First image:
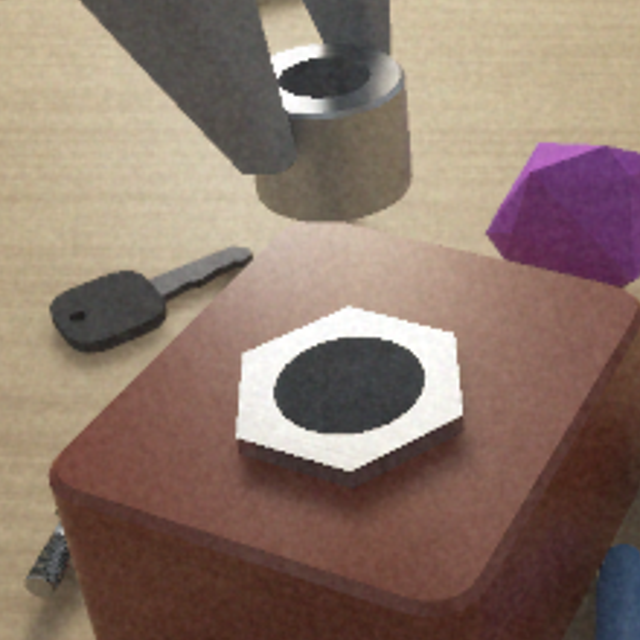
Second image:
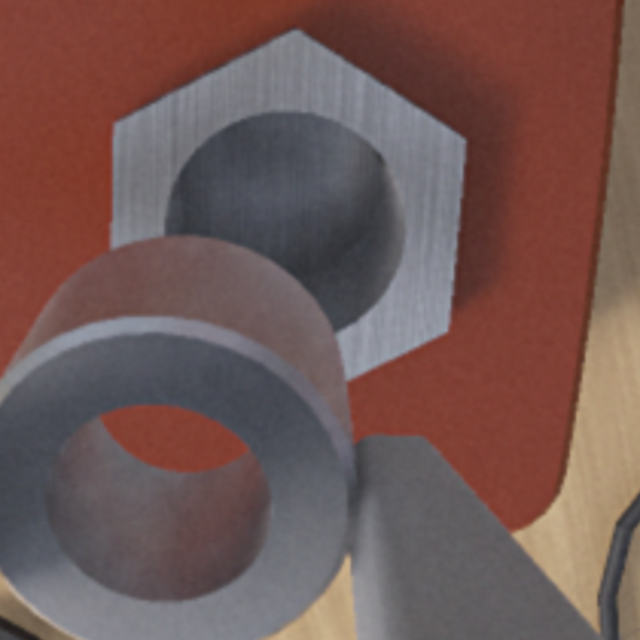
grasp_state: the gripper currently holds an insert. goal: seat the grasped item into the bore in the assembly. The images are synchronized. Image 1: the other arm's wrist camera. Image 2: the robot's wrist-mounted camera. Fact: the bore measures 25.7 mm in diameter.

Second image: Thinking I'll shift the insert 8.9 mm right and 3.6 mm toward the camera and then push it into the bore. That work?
Yes. It's already straight, so go ahead.
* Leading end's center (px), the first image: (334, 181)
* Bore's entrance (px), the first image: (349, 383)
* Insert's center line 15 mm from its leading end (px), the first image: (326, 98)
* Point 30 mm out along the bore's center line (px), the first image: (330, 238)
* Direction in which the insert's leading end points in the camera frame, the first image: [0.01, 0.85, 0.53]
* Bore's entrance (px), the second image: (285, 231)
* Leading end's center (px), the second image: (183, 390)
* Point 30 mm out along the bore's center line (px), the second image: (297, 329)
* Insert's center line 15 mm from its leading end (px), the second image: (163, 480)
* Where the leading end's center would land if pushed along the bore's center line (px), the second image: (201, 262)
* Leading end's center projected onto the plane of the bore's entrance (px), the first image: (355, 347)
